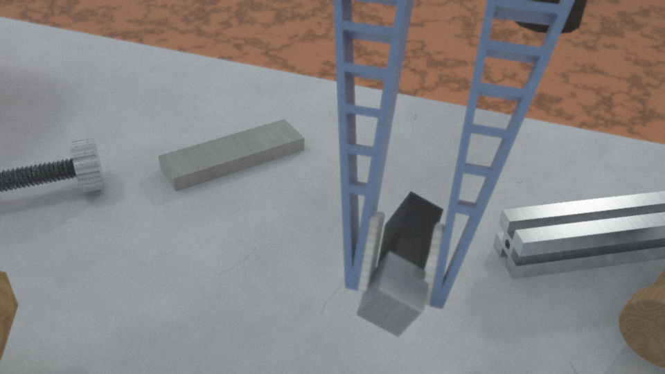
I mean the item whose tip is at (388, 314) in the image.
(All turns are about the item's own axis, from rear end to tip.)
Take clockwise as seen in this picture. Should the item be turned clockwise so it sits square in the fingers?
No
